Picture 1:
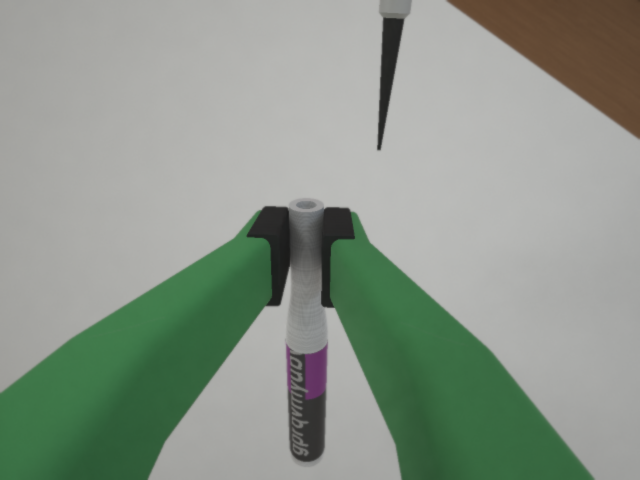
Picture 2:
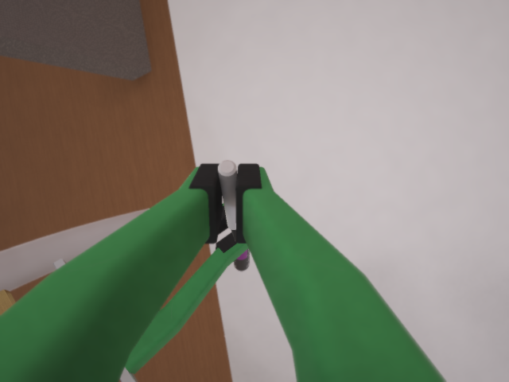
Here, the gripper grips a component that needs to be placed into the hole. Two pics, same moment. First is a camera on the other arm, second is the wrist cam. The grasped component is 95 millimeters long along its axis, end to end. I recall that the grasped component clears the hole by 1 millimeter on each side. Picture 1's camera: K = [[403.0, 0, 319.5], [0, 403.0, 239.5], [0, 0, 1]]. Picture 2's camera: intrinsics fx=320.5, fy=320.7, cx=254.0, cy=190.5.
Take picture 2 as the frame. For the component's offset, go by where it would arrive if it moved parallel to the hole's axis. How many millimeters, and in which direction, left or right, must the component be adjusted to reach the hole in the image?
3 mm, right
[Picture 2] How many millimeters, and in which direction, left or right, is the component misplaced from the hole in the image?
3 mm, left
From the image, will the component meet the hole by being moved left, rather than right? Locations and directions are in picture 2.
No
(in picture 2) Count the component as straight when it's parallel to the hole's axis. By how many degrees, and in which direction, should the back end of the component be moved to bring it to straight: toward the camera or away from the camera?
2.0°, away from the camera
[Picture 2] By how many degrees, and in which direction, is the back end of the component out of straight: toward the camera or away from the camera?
2.0°, toward the camera
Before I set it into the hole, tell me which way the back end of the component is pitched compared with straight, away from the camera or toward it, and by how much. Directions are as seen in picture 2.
Toward the camera by 2.0°
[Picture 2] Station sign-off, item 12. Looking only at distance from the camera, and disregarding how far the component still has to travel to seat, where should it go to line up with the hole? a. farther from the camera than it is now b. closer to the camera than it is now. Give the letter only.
a
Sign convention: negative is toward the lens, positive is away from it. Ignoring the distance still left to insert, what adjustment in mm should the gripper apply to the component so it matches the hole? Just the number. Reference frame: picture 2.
28
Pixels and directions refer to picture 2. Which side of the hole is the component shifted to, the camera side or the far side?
The camera side, 28 mm.
